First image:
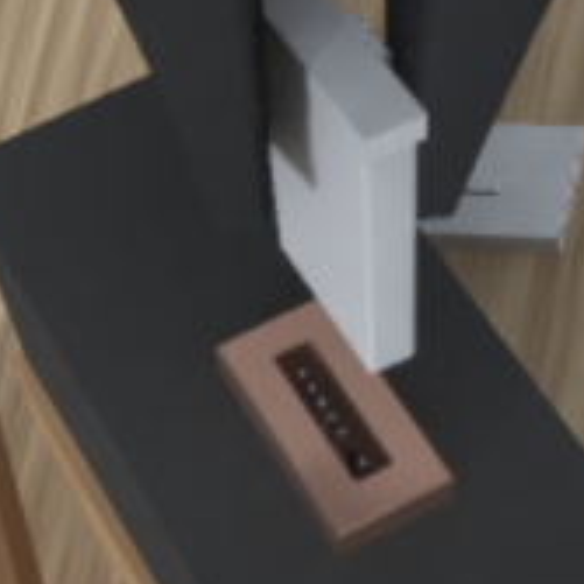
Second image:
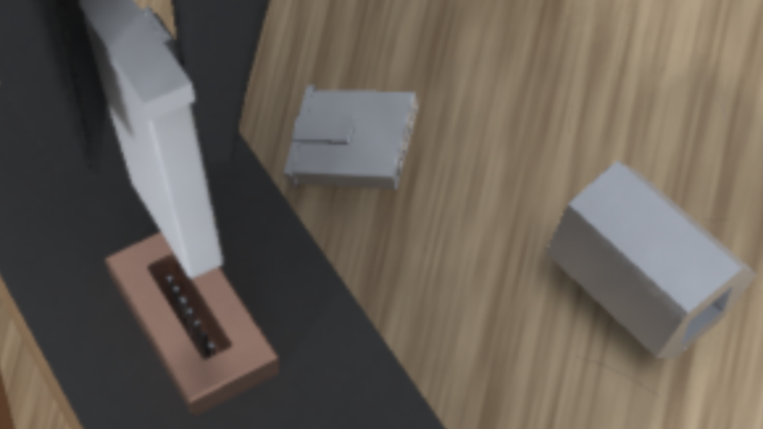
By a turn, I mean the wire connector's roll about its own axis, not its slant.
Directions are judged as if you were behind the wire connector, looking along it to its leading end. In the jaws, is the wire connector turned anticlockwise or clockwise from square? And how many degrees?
anticlockwise, 23°
